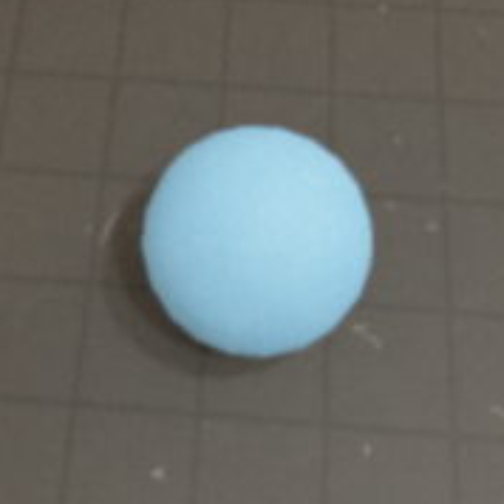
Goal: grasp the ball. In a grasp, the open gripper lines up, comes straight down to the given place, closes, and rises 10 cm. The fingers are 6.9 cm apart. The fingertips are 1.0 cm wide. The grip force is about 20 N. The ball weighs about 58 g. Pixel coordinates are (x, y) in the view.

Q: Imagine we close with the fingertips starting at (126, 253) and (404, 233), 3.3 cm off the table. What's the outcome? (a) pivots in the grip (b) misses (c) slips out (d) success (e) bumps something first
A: d
